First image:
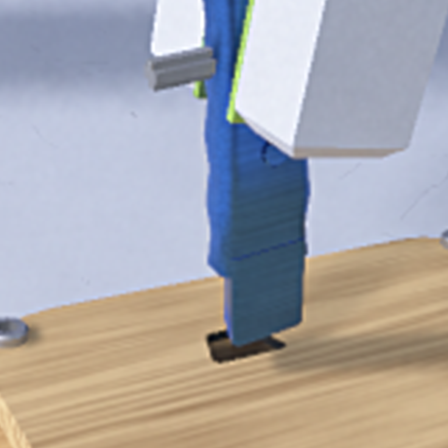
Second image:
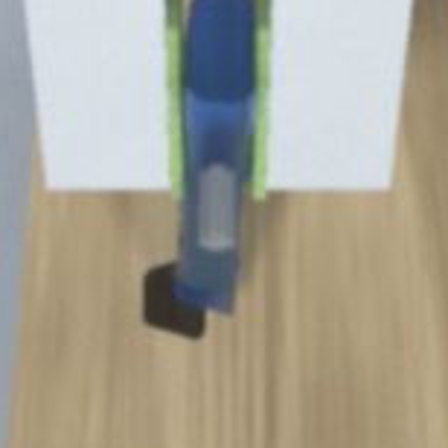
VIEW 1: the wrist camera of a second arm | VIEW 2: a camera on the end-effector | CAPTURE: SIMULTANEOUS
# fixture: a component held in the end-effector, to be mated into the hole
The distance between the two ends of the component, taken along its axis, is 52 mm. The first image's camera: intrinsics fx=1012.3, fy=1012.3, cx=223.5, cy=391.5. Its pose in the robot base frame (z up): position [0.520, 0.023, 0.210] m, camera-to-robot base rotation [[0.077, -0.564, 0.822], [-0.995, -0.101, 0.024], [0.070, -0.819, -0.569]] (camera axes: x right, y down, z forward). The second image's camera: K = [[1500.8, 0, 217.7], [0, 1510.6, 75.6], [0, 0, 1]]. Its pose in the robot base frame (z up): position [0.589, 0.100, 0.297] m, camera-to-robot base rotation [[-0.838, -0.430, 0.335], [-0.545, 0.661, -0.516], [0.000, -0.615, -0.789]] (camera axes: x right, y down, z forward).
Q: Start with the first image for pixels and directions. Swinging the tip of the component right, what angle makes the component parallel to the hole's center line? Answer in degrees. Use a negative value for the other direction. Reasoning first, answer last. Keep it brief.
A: Tip at [257, 323]
20 mm back along its center line: [258, 195]
If it were straight, that would be at [271, 189]
The difference has a component of 12.0 px left
At about 7.83 px/mm, that's 12.0 / 7.83 = 1.5 mm
Its top leans asin(1.5 / 20) = 4° that way, so its tip points right
Final answer: -4
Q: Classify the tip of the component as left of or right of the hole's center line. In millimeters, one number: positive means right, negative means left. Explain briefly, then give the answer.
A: Tip at [257, 323], hole at [240, 342]
Gap along the axis ≈ 5.4 mm
Pushed straight in, it lands at [253, 355]
Its miss has a component of 15.0 px right
Scale that way ≈ 6.95 px/mm
Offset = 15.0 / 6.95 = 2.2 mm
Final answer: +2.2
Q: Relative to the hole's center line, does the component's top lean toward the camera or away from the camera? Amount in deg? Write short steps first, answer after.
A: Tip at [257, 323]
20 mm back along its center line: [258, 195]
If it were straight, that would be at [271, 189]
The difference has a component of 5.9 px toward the camera
At about 3.17 px/mm, that's 5.9 / 3.17 = 1.9 mm
Its top leans asin(1.9 / 20) = 5° that way, so its tip points away from the camera
Final answer: toward, 5°
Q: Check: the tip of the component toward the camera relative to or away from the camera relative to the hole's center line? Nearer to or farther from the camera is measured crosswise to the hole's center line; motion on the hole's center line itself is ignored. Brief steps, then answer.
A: The first image: tip at [257, 323], hole at [240, 342]
The second image: tip at [205, 274], hole at [174, 296]
Let g be the gap along the axis, d the offset away from the first image's camera, and s the offset to the right in the first image
s ≈ 2.2 mm
In the first image it looks 2.8 mm out along the axis: 0.85 g + 0.53 d = 2.8
In the second image it looks 3.9 mm across the axis (right is positive): -0.81 d + 0.59 s = 3.9
Solving: g = 5.3 mm, d = -3.2 mm
Final answer: toward
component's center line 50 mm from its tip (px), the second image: [221, 54]
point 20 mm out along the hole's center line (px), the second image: [170, 208]
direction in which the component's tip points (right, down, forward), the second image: [-0.04, 0.52, 0.85]
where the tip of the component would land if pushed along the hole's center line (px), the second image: [205, 296]
